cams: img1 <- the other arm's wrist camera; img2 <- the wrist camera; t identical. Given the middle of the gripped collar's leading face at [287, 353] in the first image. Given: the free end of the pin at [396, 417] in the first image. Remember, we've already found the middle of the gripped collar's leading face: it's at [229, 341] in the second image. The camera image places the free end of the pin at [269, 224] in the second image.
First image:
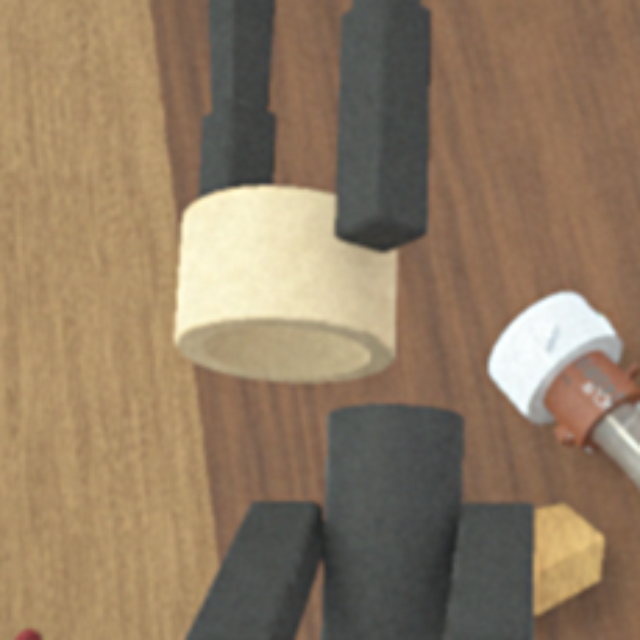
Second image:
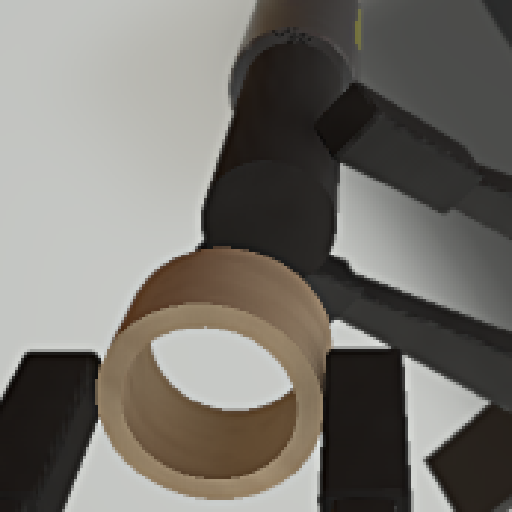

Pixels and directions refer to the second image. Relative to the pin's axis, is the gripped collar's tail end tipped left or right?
Left
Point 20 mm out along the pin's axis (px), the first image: [400, 268]
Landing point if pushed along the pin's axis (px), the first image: [285, 409]
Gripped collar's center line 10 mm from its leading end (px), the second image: [217, 380]
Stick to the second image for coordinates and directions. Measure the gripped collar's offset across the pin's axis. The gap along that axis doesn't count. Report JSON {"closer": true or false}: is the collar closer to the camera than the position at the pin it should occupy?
{"closer": false}
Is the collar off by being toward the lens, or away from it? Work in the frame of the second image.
Away from the lens, 14.0 mm.
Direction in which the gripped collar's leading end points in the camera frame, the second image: [0.06, -0.46, 0.89]
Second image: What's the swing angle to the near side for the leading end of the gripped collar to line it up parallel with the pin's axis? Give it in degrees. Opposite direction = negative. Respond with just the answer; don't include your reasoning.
1
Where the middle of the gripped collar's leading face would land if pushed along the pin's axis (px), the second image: [235, 315]
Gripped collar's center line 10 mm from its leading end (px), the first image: [290, 277]
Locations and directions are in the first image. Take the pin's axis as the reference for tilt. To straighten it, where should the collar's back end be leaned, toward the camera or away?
It should be leaned toward the camera.
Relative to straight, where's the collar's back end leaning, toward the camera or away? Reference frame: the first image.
It's leaning away from the camera.
